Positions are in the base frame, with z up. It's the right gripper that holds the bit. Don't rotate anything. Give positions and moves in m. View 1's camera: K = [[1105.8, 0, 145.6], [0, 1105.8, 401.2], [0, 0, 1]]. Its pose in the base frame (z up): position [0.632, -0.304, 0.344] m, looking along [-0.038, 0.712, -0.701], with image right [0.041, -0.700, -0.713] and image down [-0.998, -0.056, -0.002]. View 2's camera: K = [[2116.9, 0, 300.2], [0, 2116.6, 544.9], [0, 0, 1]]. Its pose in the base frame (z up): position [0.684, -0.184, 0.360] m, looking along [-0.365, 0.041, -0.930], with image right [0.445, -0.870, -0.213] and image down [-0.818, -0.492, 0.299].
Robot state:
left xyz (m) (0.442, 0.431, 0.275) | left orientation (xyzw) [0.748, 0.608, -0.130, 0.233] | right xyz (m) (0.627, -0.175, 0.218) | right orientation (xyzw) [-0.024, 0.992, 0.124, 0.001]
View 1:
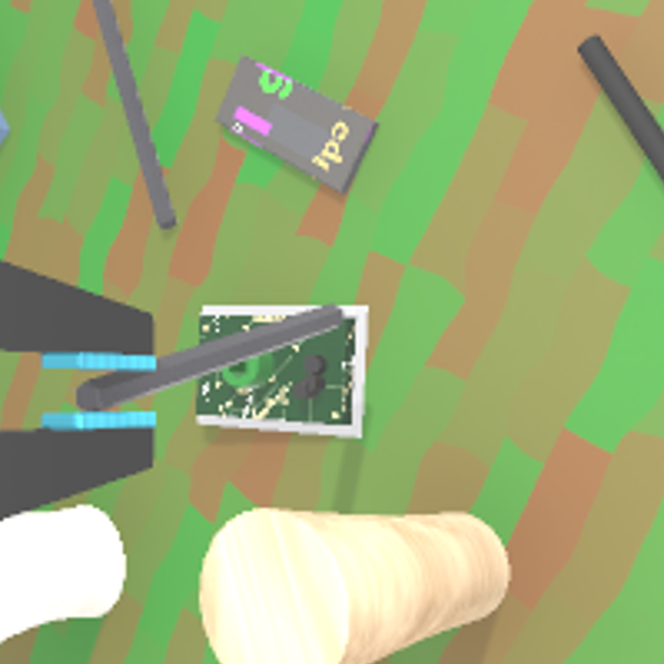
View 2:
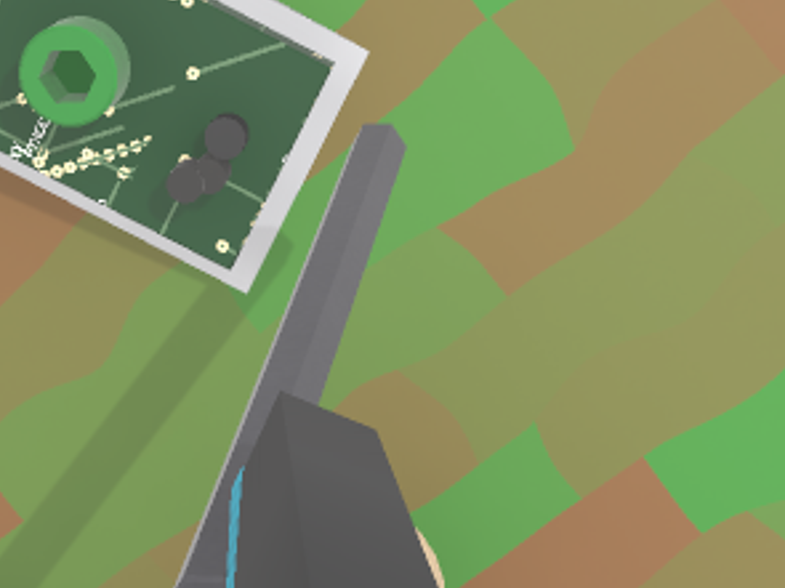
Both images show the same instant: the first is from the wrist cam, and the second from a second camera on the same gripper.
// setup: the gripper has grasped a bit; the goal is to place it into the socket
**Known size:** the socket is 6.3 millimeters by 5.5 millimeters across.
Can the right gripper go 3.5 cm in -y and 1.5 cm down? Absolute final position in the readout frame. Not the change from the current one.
(0.627, -0.210, 0.203)
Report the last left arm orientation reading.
[0.748, 0.608, -0.130, 0.233]
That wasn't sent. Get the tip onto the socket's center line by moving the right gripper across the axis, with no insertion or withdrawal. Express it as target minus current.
(-0.012, 0.032, 0.004)
